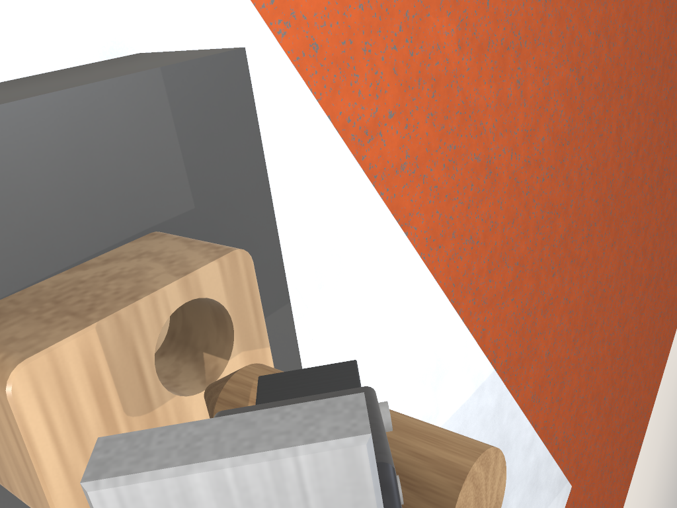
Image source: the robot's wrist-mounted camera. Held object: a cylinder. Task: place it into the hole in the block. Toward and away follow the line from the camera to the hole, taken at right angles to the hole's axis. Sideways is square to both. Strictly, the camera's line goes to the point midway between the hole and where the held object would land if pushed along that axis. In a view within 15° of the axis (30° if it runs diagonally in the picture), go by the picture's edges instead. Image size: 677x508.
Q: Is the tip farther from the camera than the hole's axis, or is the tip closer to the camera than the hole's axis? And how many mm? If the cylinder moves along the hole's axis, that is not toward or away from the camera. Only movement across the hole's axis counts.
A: 0.2 mm closer

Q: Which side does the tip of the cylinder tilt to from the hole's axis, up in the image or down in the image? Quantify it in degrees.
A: 0 deg

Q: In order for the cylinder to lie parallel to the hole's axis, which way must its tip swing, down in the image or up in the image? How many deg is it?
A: 0 deg
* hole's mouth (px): (196, 347)
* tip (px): (211, 392)
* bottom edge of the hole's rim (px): (176, 395)
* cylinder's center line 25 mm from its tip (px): (283, 423)
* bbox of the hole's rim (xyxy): [154, 297, 233, 396]
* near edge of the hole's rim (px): (160, 331)
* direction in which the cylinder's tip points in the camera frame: [-0.78, -0.15, 0.61]
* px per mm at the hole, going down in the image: 3.8
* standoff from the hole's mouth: 11.9 mm
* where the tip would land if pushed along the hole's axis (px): (181, 380)
